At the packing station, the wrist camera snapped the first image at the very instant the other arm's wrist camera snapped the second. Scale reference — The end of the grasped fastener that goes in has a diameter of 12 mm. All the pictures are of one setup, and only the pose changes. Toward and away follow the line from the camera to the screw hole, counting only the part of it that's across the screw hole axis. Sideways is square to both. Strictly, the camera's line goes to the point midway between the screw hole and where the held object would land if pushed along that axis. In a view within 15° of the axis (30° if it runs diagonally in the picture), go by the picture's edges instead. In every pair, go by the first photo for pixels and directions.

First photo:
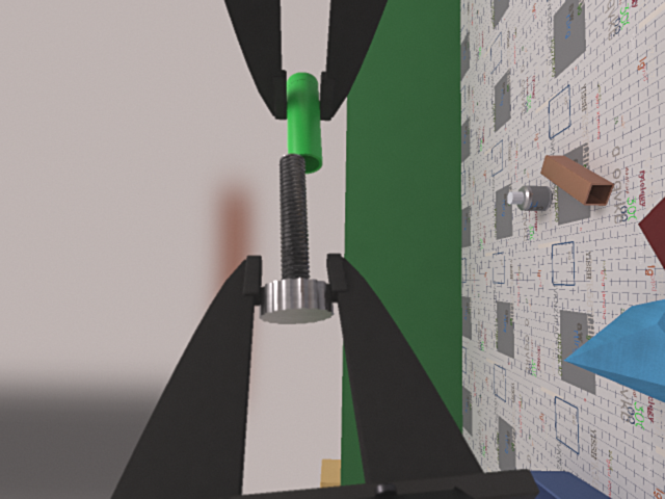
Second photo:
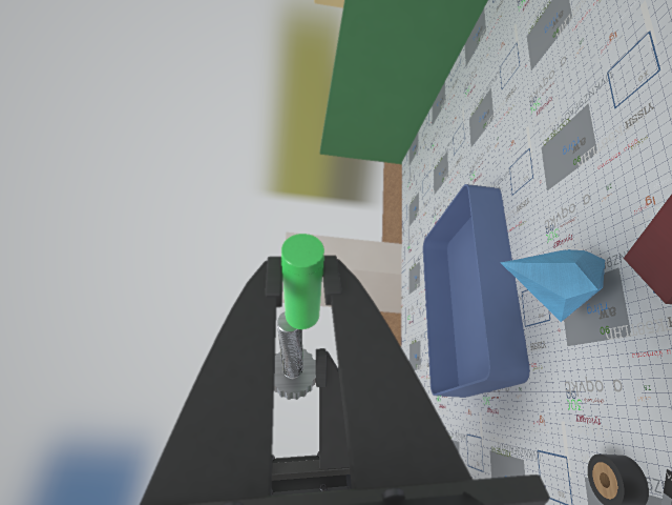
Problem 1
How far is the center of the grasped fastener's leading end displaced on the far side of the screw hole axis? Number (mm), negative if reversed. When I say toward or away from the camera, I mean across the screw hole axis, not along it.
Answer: -3
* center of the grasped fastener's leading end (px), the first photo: (292, 160)
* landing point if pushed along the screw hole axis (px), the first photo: (292, 159)

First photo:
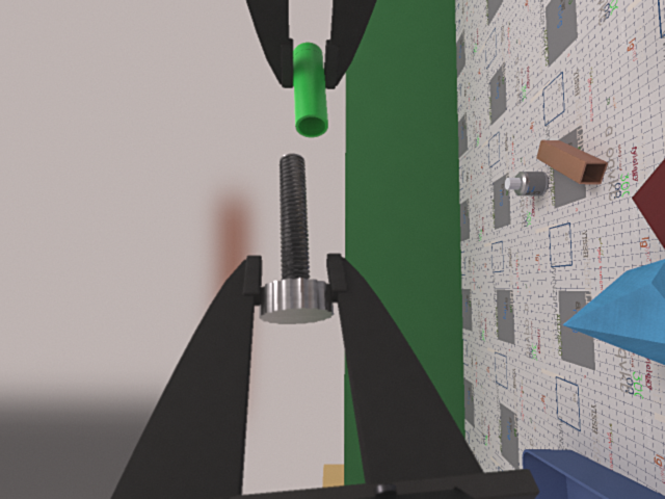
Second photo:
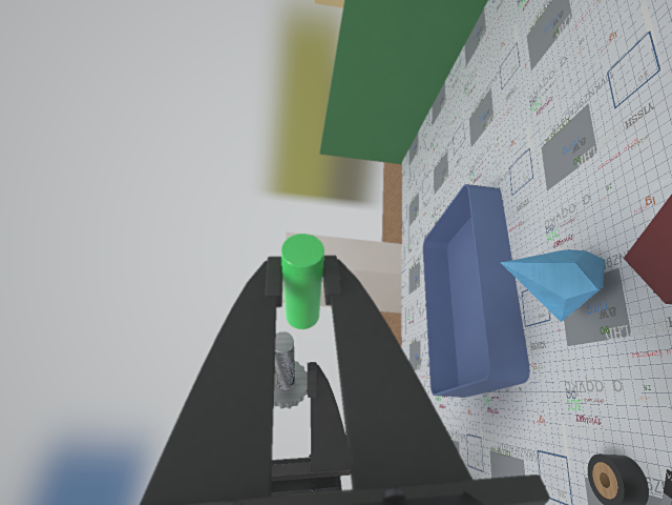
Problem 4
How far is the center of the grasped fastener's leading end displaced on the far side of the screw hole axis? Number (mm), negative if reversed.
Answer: -4
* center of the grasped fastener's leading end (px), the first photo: (292, 160)
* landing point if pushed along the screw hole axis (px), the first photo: (290, 121)

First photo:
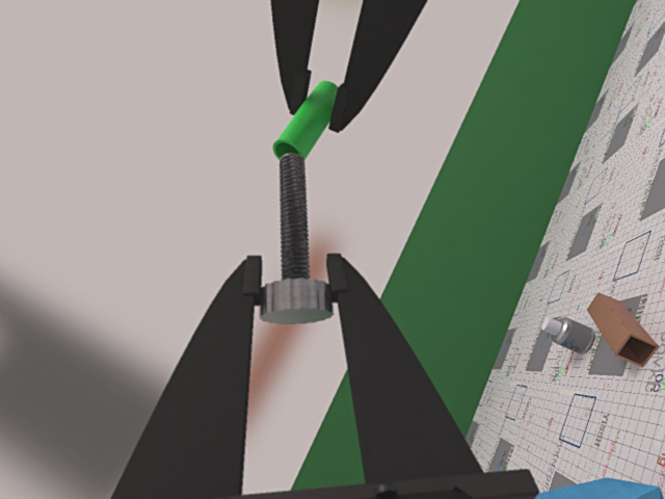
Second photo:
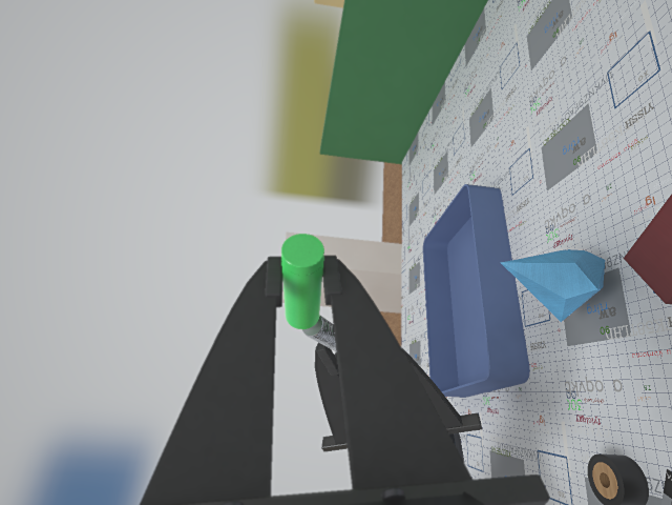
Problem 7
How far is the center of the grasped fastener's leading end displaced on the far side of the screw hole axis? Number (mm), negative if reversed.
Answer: -4
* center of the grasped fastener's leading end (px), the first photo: (292, 160)
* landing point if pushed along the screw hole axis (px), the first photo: (297, 153)
